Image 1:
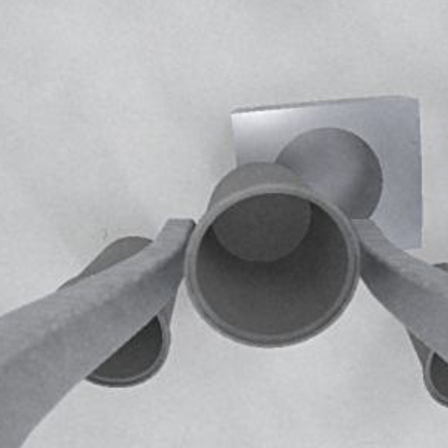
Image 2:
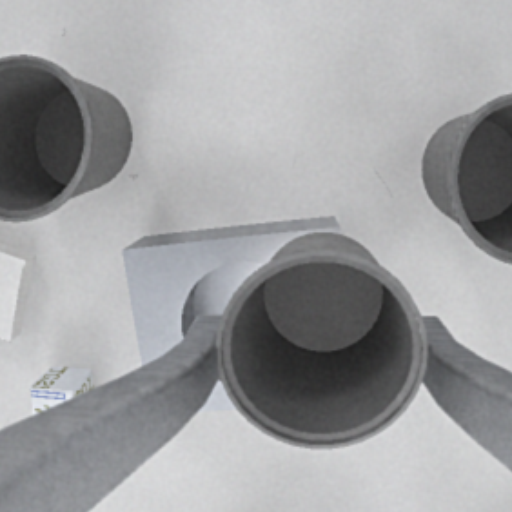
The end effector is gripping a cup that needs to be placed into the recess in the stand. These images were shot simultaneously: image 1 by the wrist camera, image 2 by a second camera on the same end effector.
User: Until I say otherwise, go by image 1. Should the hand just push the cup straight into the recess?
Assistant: Not yet. Swing the cup's back end 3° to the left, pivoting on its leading end. Move the cup 22.7 mm to the right and 2.4 mm toward the viewer. Then push it straight in.
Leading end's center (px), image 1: [261, 214]
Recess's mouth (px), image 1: [327, 184]
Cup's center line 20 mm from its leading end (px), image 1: [265, 234]
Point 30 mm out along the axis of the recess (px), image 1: [344, 210]
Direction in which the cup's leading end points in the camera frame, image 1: [0.02, -0.25, 0.97]
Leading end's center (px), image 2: [323, 294]
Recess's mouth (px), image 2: [246, 326]
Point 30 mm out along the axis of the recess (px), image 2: [234, 367]
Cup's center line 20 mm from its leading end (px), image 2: [322, 316]
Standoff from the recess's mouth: 1.0 mm
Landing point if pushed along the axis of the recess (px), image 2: [323, 293]
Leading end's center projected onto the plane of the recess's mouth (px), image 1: [261, 213]
